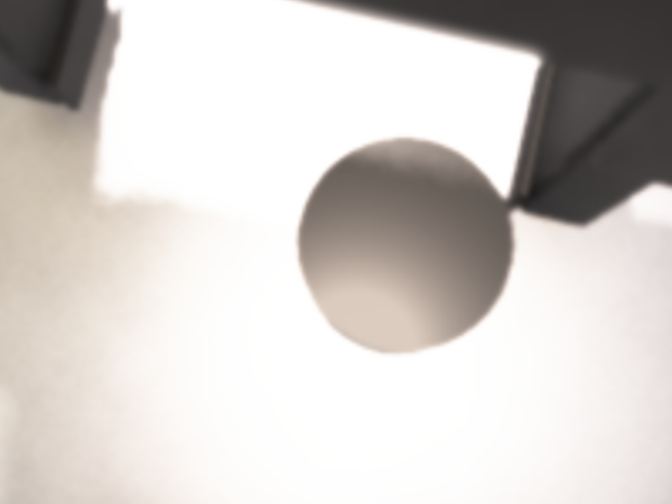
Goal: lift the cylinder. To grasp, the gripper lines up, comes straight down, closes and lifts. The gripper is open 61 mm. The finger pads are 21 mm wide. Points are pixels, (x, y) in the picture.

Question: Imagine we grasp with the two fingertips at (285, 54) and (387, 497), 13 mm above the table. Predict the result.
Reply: It's held firmly, and lifts cleanly.
